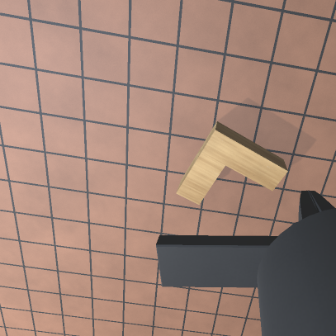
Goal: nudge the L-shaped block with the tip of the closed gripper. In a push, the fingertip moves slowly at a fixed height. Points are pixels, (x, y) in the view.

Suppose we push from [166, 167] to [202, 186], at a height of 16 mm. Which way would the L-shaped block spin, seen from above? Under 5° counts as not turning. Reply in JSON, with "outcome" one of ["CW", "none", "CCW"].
{"outcome": "CCW"}
